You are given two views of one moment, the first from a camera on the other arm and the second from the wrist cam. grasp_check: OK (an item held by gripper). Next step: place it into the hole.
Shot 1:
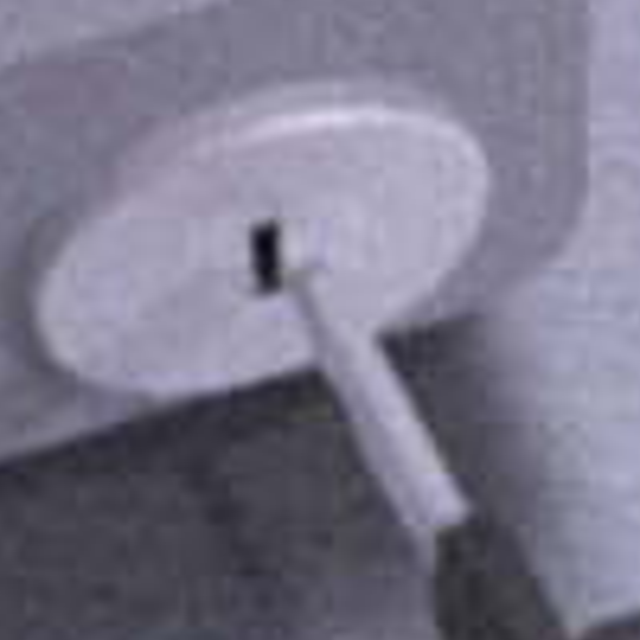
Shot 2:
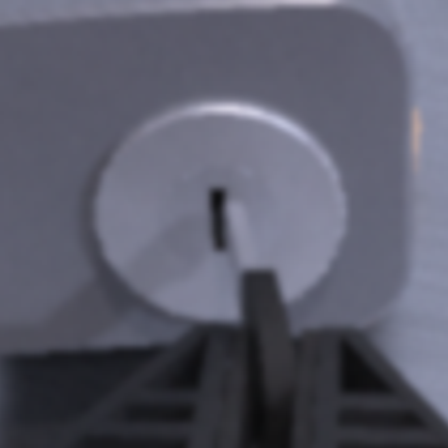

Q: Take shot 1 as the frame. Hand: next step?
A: Swing the item's rear end 7° left, pivoting on its tip. Twist it 2° counterclockwise, as seen from its rear end. Shift the item 2 mm left and 1 mm farther from the camera. Then slide it straight in.
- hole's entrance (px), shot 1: (266, 259)
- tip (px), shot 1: (300, 274)
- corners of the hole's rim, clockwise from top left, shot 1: (247, 228), (279, 217), (286, 290), (254, 300)
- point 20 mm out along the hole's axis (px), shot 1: (366, 529)
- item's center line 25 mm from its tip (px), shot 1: (475, 599)
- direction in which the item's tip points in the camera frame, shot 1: [-0.43, -0.67, 0.61]
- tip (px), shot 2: (232, 222)
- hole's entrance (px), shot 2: (219, 220)
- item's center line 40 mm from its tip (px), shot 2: (279, 429)
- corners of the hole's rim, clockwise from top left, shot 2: (208, 188), (226, 187), (230, 251), (213, 252)
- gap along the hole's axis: 2 mm
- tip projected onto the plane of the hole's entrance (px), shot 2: (232, 213)
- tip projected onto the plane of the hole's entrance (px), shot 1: (290, 245)

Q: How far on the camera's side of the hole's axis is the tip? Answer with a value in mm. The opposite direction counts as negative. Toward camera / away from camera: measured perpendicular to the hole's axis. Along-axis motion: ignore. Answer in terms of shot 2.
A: 1

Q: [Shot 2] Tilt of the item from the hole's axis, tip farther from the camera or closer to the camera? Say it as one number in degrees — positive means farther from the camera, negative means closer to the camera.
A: 1
